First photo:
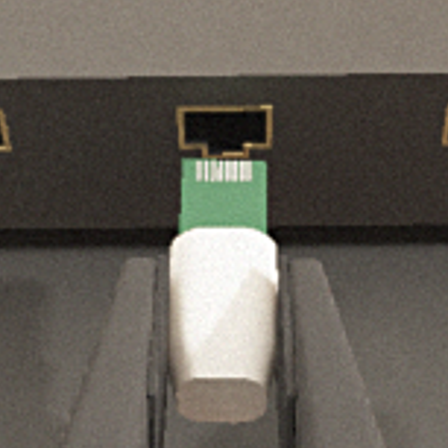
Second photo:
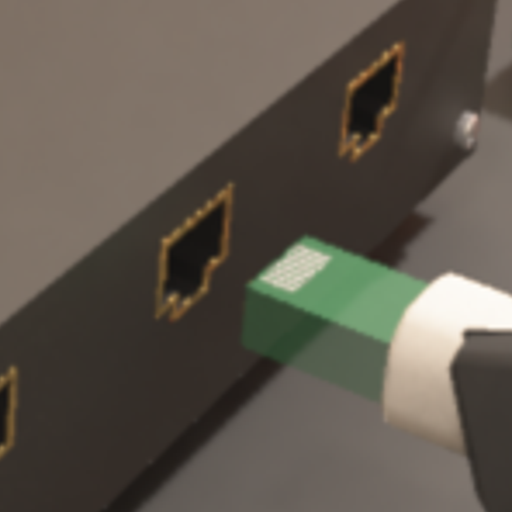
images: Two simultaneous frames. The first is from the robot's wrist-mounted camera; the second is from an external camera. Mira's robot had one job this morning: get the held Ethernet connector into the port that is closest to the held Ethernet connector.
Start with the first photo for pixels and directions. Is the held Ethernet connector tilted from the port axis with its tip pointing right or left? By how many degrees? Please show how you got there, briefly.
Tip at [224, 175]
30 mm back along its center line: [222, 347]
If it were straight, that would be at [223, 349]
The difference has a component of 1.2 px left
At about 7.8 px/mm, that's 1.2 / 7.8 = 0.2 mm
Its rear end leans asin(0.2 / 30) = 0° that way
So: 0°
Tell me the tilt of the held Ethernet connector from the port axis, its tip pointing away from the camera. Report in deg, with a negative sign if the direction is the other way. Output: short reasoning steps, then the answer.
If it were straight, the held Ethernet connector would be seen about 48° from end-on
It's seen about 47° from end-on
Its rear end leans 48 - 47 = 1° closer to the camera, so its tip points farther from the camera
So: 1
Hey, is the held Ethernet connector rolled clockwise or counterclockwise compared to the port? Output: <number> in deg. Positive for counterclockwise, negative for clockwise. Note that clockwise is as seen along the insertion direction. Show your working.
Across its tip, its midline runs from [183, 174] to [264, 175]
Matched to the port, that would run from [183, 175] to [264, 174]
So it's rolled about 1° clockwise
So: -1
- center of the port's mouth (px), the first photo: [224, 127]
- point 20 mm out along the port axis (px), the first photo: [224, 233]
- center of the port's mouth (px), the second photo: [194, 250]
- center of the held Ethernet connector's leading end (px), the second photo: [271, 289]
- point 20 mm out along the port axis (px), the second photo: [382, 326]
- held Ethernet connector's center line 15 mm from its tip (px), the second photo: [416, 347]
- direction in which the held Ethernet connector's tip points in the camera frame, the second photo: [-0.78, -0.25, 0.58]
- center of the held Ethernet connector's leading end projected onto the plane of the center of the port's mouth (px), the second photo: [193, 257]
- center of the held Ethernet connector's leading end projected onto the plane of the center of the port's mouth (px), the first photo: [224, 131]
